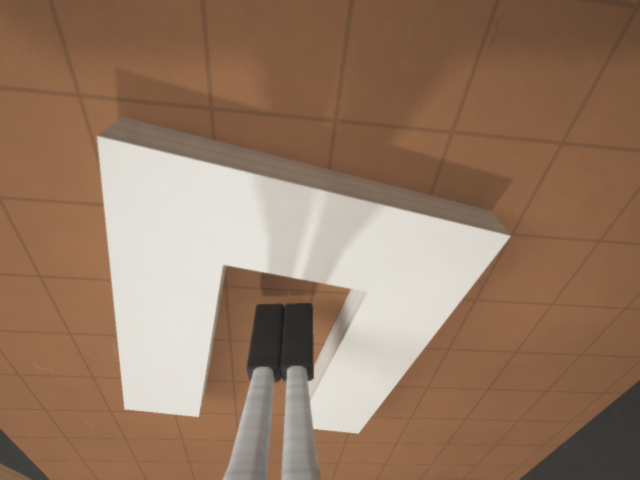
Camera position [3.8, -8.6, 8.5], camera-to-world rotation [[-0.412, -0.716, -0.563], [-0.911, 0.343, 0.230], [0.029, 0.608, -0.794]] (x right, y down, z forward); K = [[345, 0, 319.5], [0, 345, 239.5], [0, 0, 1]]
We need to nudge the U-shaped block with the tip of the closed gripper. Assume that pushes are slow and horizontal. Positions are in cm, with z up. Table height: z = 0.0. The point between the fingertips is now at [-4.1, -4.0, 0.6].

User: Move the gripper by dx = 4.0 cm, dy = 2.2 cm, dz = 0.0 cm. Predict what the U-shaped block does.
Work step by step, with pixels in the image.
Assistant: The push goes from [285, 310] to [155, 251].
In the image, it goes mostly left.
The center of mass is at [282, 313].
The push's line passes through the center of mass.
Pushing left, through the center of mass, slides it with almost no turn.
Answer: It slides along with almost no turn.
